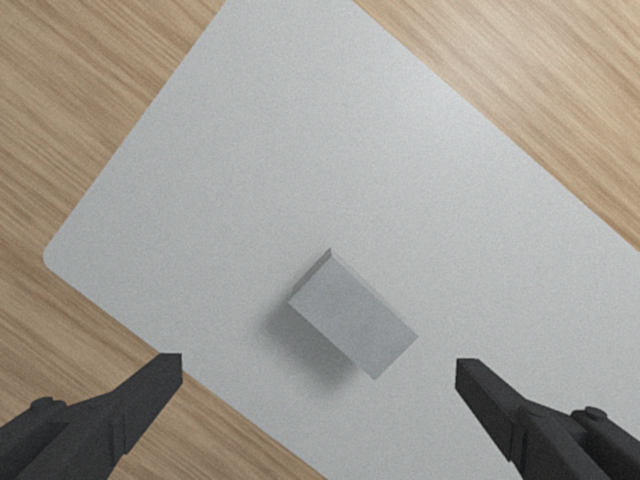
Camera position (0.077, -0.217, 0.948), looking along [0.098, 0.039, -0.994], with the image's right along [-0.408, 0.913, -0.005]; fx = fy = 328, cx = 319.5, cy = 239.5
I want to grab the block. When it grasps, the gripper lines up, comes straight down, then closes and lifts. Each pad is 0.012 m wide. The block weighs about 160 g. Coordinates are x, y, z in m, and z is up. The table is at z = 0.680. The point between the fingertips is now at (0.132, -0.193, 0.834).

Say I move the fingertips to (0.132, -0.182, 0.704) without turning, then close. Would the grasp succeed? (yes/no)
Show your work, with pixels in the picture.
Open fingertips: (267, 289) and (398, 291)
Their height above the table: 0.024 m
Way in: clear.
The fingers overlap it by 0.023 m from their tips.
Width at the pads: 0.068 m
Once gripped, the pads press on it about 15° from head-on.
Weight: about 160 g
Center of mass: (350, 308), 0.018 m horizontally from the middle of where it's gripped
The pads can hold that.
Answer: yes
